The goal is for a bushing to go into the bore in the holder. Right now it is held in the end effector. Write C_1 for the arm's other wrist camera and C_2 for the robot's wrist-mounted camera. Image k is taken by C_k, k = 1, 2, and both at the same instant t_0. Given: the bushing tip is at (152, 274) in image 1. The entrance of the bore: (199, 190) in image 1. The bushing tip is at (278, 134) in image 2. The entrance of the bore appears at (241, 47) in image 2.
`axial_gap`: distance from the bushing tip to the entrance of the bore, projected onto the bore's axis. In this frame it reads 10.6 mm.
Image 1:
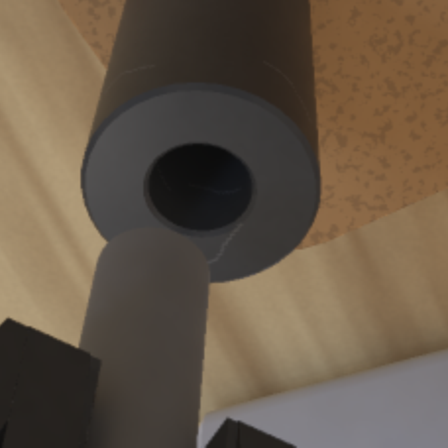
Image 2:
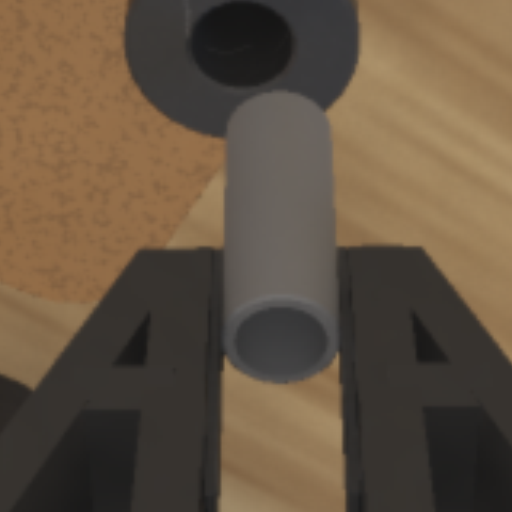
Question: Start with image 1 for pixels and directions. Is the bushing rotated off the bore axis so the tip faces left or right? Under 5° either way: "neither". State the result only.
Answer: neither
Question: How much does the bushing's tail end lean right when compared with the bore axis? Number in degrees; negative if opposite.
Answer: 0.0
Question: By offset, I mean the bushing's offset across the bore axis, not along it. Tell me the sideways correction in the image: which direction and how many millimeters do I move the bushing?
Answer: Right, 2.4 mm
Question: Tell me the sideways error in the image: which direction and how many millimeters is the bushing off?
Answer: Left, 2.4 mm
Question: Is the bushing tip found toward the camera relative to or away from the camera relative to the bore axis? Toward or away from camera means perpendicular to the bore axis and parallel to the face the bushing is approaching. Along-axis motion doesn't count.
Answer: Toward
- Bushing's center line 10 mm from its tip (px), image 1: (135, 395)
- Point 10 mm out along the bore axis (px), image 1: (190, 285)
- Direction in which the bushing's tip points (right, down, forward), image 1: [0.06, -0.41, 0.91]
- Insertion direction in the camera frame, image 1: [0.06, -0.41, 0.91]
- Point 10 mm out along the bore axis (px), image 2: (240, 129)
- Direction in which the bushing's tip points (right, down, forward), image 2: [0.00, -0.62, 0.79]
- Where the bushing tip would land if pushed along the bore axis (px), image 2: (278, 47)
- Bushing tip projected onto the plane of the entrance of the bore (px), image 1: (167, 174)
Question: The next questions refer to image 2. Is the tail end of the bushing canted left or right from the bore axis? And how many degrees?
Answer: 0.0°
